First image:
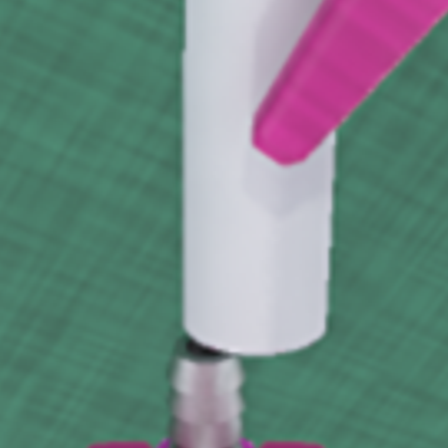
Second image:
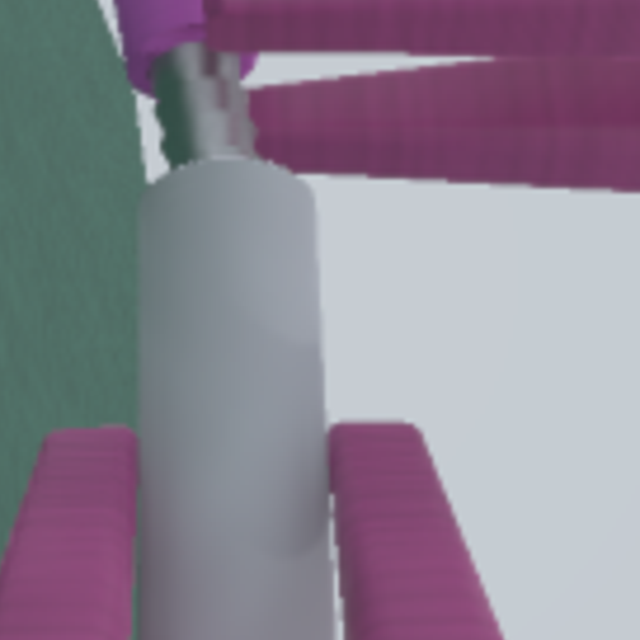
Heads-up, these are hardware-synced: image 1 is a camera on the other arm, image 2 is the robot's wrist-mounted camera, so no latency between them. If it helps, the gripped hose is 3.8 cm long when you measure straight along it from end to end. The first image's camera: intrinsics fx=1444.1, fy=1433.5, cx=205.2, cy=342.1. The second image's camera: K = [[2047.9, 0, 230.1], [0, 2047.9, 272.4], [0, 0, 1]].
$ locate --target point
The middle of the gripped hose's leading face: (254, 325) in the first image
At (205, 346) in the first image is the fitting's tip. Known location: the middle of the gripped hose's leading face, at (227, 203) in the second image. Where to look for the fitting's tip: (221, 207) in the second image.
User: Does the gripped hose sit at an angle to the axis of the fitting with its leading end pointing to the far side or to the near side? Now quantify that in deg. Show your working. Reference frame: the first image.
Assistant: Leading end at (254, 325)
20 mm back along its center line: (260, 116)
If it were straight, that would be at (259, 129)
The difference has a component of 15.1 px to the far side
At about 4.89 px/mm, that's 15.1 / 4.89 = 3.1 mm
Its tail end leans asin(3.1 / 20) = 9° that way, so its leading end points to the near side
=> Near side, 9°
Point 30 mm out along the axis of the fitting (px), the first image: (205, 44)
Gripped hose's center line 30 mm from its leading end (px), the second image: (235, 587)
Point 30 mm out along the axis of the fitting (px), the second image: (296, 573)
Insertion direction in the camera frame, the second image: [-0.17, -0.86, 0.48]
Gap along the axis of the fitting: 2.4 mm
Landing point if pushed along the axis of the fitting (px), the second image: (221, 176)
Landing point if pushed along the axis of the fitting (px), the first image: (254, 347)
